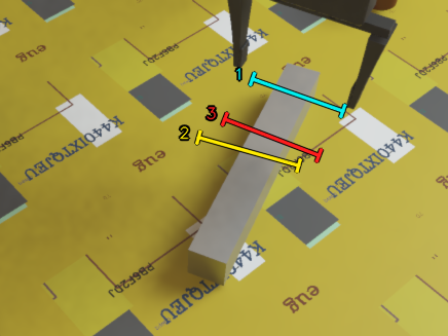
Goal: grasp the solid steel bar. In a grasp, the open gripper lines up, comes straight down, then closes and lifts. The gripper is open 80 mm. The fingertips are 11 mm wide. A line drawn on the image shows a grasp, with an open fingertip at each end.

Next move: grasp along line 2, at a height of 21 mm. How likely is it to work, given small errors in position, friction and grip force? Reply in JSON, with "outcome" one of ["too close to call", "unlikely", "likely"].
{"outcome": "likely"}
